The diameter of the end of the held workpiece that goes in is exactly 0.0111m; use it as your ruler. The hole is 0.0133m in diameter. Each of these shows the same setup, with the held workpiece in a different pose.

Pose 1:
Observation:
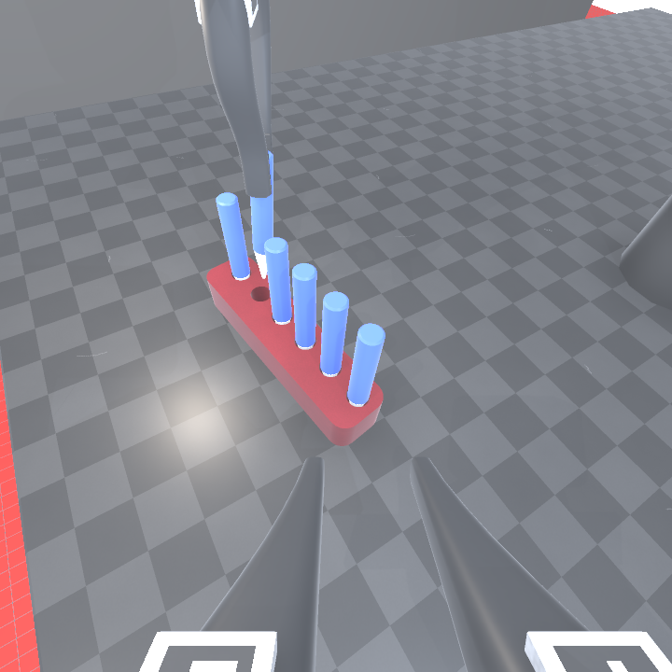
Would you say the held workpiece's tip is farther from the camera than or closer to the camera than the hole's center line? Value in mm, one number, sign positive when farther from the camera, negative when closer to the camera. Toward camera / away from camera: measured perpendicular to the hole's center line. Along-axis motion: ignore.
5
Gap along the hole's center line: 9 mm

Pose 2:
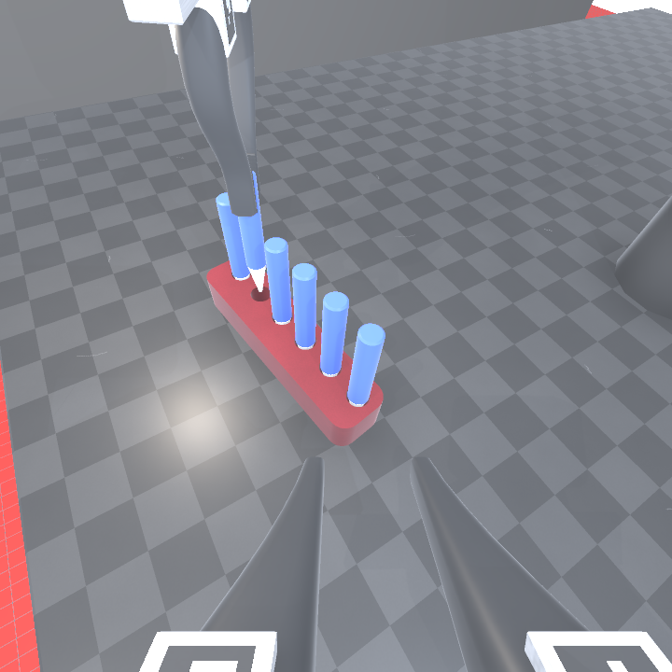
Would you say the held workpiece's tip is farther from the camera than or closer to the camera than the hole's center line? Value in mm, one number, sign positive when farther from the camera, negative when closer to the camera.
0
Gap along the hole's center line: 3 mm

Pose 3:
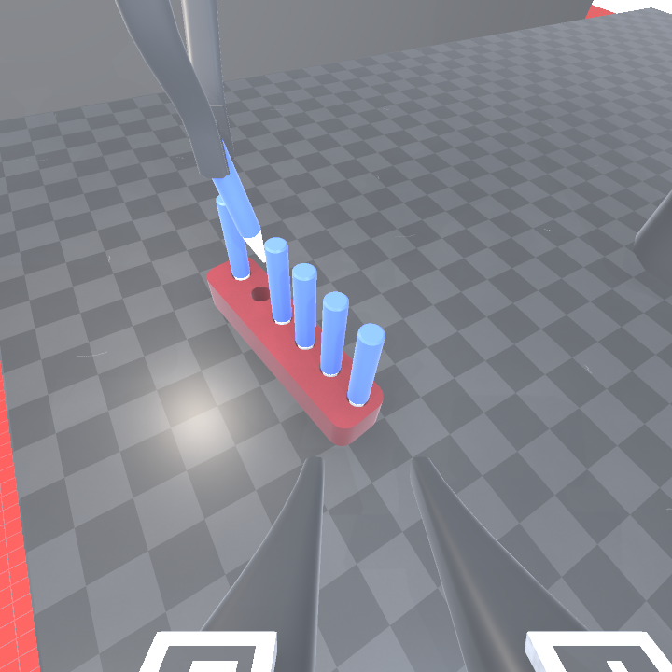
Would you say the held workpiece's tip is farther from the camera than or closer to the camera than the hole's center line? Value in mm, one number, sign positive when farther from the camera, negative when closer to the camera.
1
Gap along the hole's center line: 27 mm

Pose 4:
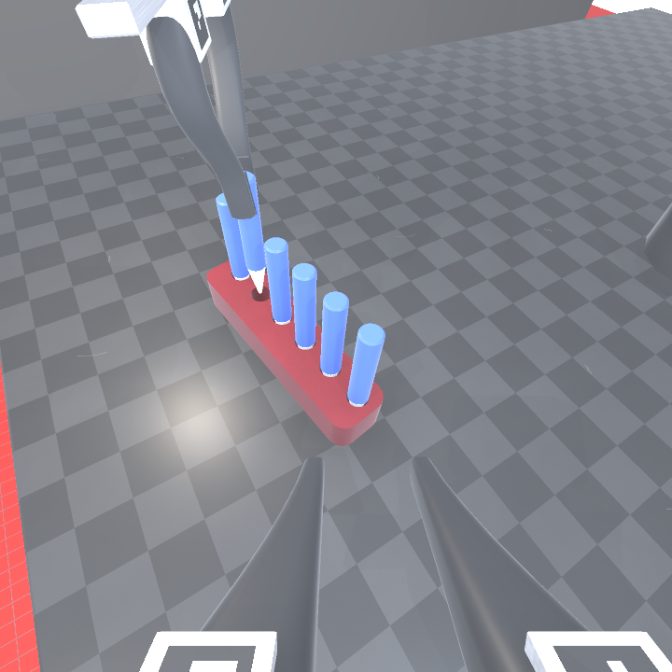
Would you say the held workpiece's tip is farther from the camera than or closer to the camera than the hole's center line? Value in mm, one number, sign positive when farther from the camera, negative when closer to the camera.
1
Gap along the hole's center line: 1 mm

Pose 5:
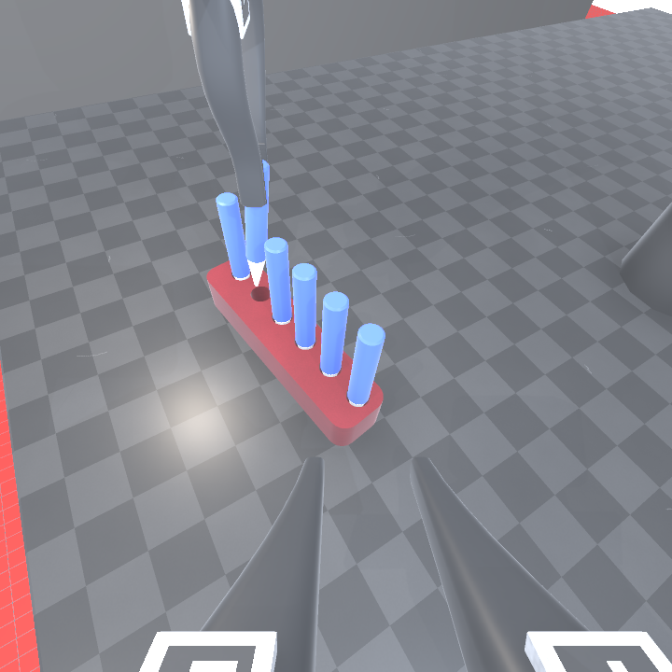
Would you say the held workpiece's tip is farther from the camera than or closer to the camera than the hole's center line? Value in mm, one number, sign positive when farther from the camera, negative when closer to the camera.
1
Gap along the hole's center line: 8 mm

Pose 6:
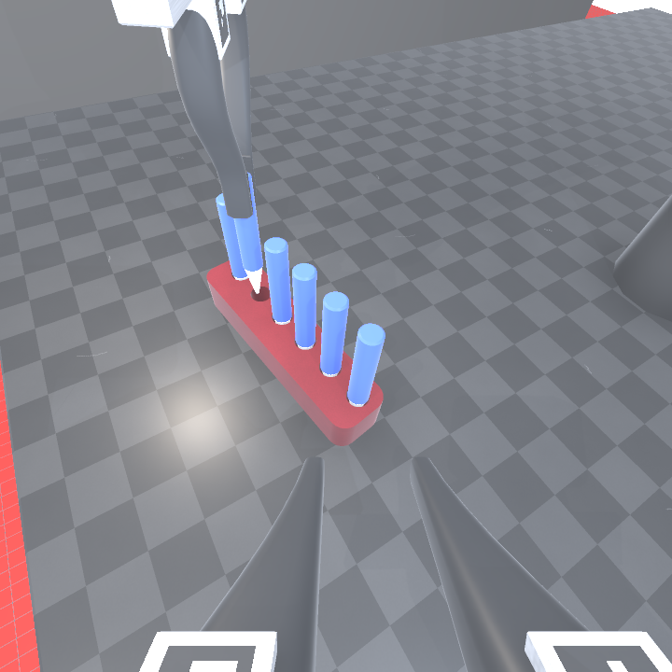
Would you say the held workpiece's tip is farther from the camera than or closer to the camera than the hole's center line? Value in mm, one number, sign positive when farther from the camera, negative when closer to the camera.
-1
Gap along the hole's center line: 3 mm

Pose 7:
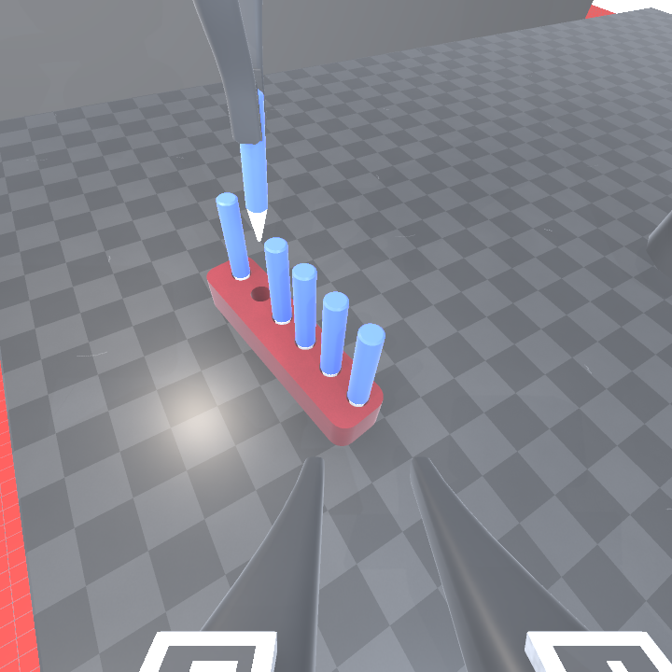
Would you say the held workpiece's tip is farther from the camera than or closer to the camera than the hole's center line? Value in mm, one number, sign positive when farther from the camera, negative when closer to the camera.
10
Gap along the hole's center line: 36 mm

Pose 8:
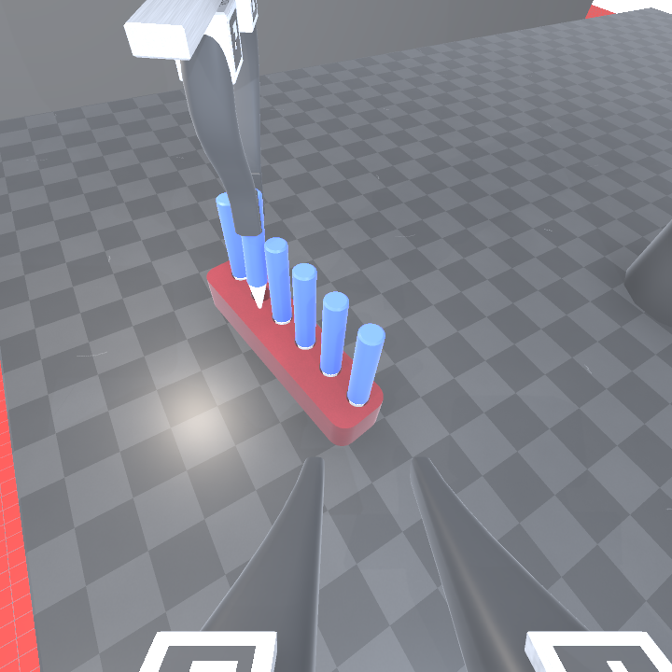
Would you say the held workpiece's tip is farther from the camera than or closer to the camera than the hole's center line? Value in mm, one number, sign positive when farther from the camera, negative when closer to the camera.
-11
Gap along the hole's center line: 0 mm
